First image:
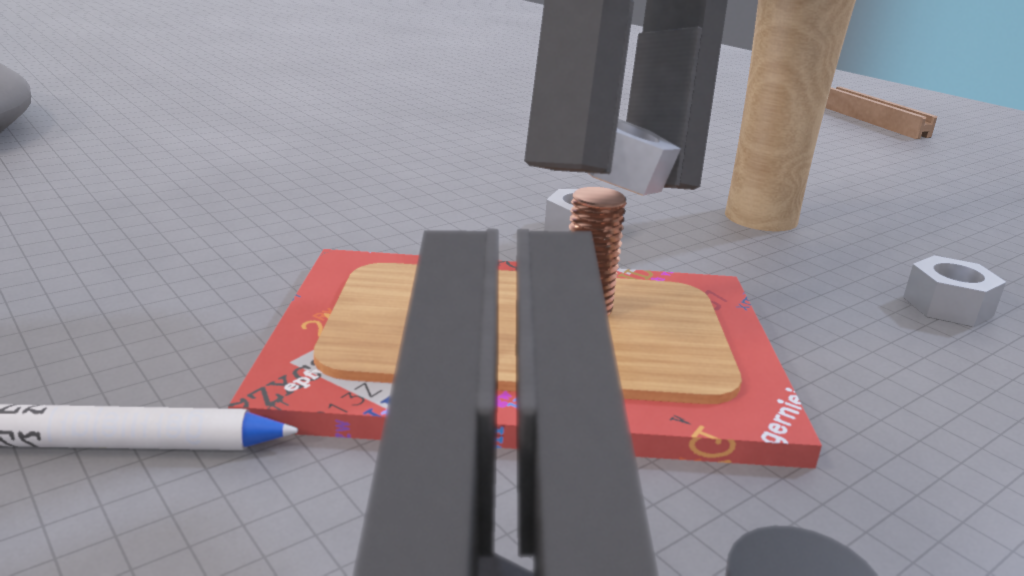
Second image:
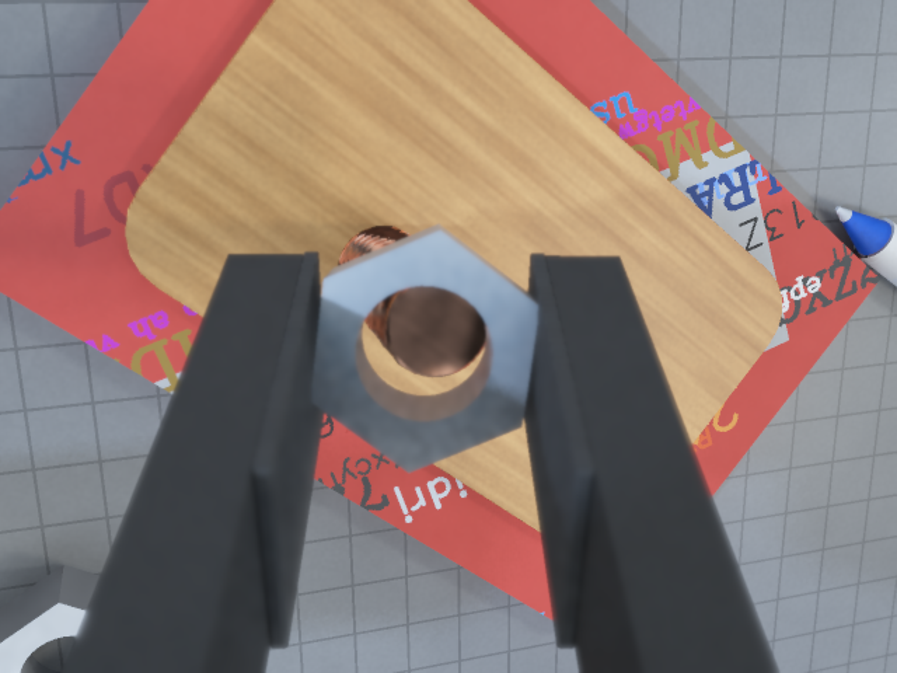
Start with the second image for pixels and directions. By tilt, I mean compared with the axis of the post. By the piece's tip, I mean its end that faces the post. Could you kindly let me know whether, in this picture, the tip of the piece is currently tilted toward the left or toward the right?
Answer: The tip is tilted toward the right.
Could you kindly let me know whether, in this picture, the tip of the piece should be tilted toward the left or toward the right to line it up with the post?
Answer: The tip should be tilted toward the left.
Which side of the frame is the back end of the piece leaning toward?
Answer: Left
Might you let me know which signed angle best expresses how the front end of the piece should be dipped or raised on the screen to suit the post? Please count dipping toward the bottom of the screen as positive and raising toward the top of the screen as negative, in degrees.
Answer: -7°
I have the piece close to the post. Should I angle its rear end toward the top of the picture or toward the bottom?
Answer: Bottom
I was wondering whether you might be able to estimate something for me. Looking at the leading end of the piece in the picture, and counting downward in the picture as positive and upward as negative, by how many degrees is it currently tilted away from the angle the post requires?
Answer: +7°
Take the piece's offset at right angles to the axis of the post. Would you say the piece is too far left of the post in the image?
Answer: Yes
